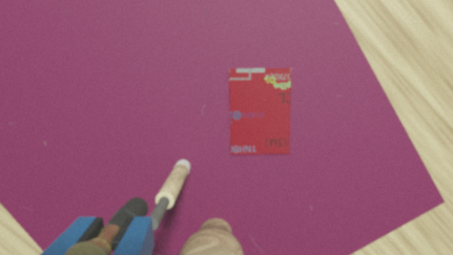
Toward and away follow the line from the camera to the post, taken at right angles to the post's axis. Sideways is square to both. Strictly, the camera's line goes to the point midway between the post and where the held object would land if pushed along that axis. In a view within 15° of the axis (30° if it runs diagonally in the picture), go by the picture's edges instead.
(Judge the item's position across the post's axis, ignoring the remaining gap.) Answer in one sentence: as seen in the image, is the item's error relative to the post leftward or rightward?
Its error is leftward.

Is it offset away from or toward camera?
Toward

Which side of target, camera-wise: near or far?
Near.

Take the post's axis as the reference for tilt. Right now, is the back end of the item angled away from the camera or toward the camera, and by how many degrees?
Toward the camera, 8 degrees
